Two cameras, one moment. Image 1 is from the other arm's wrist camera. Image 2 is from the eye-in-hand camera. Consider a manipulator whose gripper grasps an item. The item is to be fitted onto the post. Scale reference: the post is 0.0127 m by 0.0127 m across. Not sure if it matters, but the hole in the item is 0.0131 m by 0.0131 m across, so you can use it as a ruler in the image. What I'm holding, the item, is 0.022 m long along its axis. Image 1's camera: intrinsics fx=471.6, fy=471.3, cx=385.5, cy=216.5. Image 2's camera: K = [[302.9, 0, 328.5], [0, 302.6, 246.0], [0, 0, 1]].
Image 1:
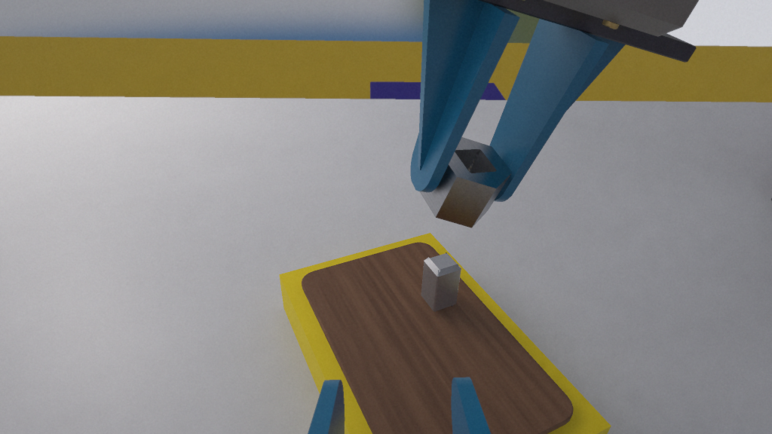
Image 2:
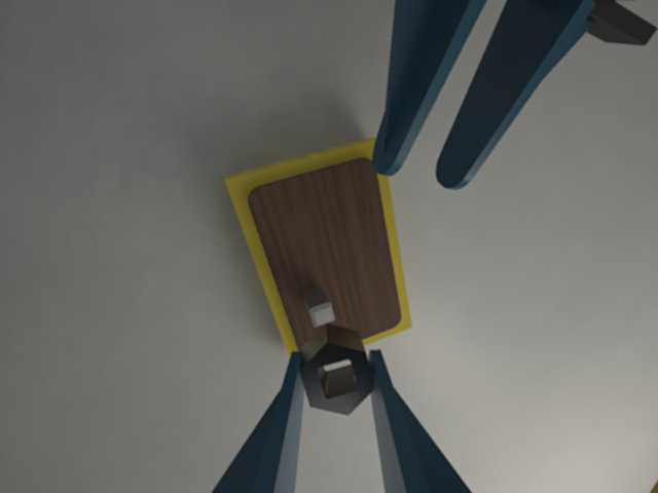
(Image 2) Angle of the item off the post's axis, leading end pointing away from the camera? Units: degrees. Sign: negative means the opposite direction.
17.6

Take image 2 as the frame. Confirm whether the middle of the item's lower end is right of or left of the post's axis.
Left

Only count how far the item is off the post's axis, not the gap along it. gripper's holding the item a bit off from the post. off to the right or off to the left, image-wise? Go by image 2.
to the left

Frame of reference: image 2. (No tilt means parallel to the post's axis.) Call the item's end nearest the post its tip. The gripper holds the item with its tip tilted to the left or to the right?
The tip is tilted to the right.

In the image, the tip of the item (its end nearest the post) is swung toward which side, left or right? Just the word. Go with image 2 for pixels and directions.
right
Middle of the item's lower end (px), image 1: (453, 200)
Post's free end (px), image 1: (442, 261)
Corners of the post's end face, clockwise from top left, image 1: (426, 257), (446, 251), (459, 265), (438, 271)
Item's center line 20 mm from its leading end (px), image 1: (473, 164)
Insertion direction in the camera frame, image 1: [-0.02, 0.83, 0.56]
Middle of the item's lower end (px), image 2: (335, 354)
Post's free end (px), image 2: (322, 316)
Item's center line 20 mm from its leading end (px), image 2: (337, 376)
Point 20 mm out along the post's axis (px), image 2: (332, 337)
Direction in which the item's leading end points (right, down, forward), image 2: [-0.03, -0.09, 1.00]
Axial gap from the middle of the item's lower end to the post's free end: 31.4 mm
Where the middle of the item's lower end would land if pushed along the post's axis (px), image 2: (319, 317)
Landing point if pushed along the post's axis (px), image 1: (446, 259)

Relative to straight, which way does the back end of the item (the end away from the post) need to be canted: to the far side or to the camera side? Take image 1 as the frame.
Far side

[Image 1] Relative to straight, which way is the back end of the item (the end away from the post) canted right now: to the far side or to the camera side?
Camera side
